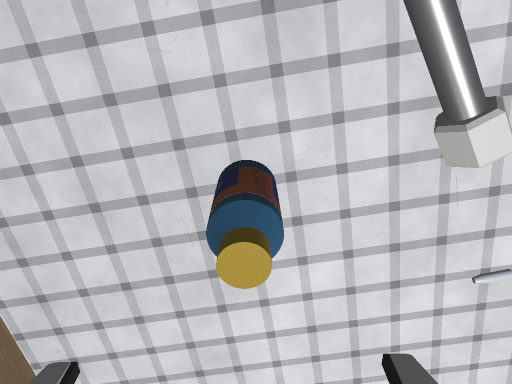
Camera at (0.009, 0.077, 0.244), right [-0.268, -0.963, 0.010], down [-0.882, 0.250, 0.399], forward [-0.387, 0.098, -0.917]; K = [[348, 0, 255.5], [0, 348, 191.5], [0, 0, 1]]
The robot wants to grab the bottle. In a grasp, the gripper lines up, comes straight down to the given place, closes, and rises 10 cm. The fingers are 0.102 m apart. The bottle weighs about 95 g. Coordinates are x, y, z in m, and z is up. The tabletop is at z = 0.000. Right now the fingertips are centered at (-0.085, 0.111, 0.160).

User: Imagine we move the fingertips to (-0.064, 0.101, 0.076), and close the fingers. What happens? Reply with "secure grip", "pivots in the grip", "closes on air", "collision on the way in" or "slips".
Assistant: closes on air

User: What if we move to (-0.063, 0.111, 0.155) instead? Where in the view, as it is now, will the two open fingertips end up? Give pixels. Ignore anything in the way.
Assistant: (54, 305) and (367, 297)
